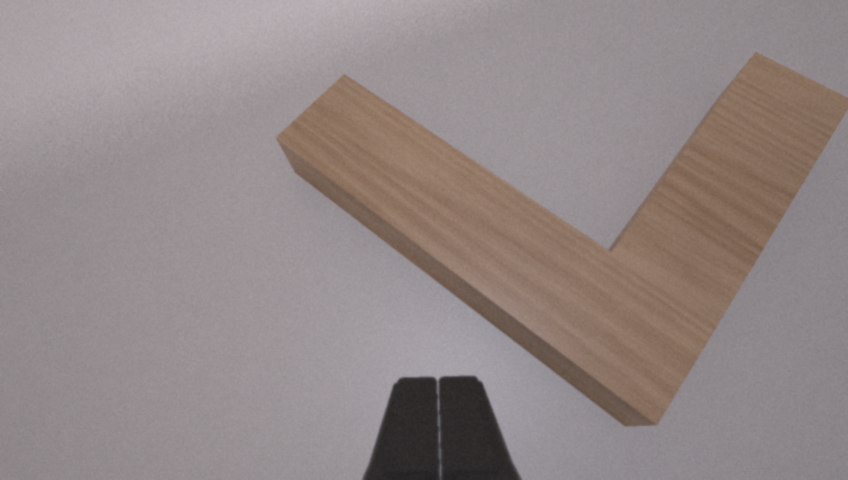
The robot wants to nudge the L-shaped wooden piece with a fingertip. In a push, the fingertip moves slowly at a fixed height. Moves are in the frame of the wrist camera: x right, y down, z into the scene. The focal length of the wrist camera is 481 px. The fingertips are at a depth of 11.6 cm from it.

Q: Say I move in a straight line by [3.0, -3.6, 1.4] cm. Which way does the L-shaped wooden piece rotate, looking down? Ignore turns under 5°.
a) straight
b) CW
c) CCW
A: a
